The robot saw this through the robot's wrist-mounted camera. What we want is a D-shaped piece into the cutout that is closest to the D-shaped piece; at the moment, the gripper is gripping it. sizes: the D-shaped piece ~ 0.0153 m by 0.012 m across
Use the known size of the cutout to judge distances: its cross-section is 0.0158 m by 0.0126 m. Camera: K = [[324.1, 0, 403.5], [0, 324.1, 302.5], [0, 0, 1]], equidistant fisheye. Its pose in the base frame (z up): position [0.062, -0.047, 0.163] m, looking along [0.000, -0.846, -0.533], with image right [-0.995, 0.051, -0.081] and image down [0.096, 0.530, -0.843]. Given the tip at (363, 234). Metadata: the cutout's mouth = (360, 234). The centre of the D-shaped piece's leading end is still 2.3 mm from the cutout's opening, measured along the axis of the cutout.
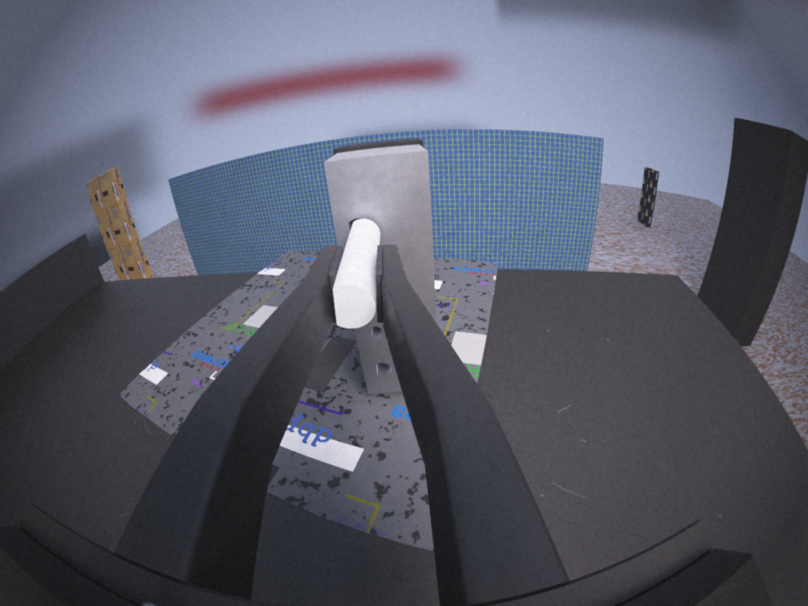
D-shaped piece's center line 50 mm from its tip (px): (353, 288)
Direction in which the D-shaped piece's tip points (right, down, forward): [-0.04, -0.53, 0.85]
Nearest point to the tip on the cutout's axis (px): (360, 235)
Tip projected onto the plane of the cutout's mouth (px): (363, 233)

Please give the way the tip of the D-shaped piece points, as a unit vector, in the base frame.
[-0.01, -1.00, 0.00]

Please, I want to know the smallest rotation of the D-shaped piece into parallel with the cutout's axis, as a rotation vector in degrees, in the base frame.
[0, 0, 0]

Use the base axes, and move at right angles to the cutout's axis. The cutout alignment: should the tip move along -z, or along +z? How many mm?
0 mm

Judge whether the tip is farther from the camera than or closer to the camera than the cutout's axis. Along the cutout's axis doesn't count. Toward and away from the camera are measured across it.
Closer

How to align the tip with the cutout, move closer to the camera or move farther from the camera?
Farther

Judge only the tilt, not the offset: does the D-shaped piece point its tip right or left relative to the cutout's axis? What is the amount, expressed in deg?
Right, 0.3°

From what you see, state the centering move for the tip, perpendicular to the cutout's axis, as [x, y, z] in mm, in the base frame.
[1.6, 0.0, -0.4]

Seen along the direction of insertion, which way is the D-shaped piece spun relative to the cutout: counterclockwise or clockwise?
It's spun clockwise.

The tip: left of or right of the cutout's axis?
Right

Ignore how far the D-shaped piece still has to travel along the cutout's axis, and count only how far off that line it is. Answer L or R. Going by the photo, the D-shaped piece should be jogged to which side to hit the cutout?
L
